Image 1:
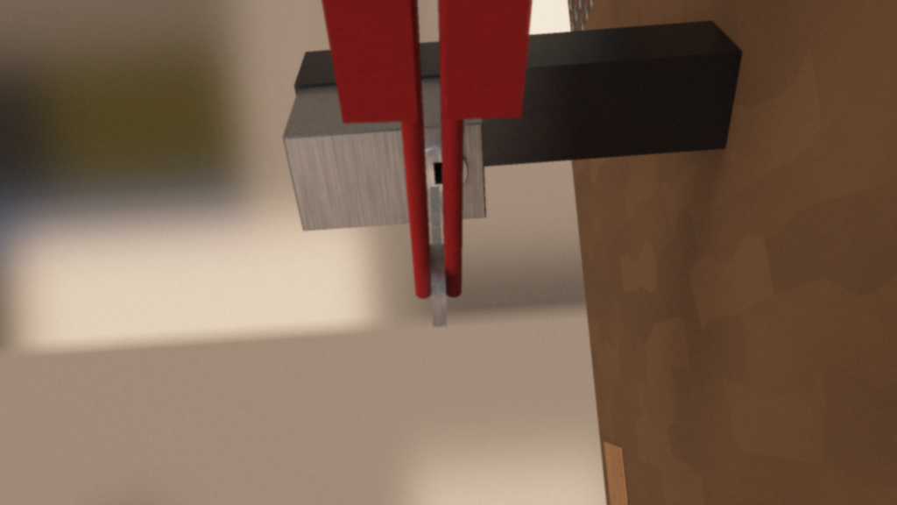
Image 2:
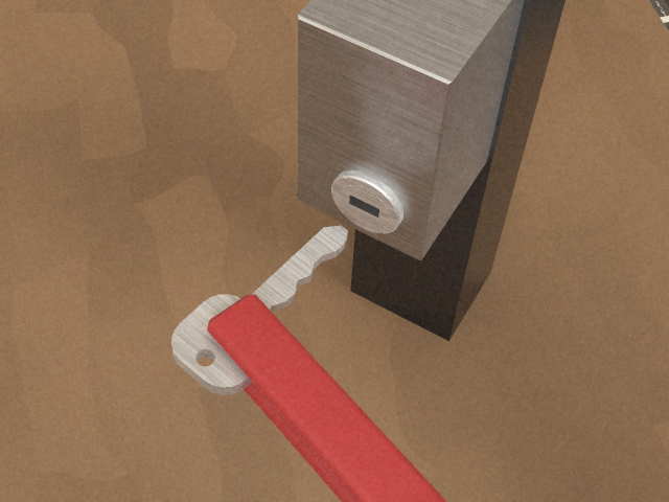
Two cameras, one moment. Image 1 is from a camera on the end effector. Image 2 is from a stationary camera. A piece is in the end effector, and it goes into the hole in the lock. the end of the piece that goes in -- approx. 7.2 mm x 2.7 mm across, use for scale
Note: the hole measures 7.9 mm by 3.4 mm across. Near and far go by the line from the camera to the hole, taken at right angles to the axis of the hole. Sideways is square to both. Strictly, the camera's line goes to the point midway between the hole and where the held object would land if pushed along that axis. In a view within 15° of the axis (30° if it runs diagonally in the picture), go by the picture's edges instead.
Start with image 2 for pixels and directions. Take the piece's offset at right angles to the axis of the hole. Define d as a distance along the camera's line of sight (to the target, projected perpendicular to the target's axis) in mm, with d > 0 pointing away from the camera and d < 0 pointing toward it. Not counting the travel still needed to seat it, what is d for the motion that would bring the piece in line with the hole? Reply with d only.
2

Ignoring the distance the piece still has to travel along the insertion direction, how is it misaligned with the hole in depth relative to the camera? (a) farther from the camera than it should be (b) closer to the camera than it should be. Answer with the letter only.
b

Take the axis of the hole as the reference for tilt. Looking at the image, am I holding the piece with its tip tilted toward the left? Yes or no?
No
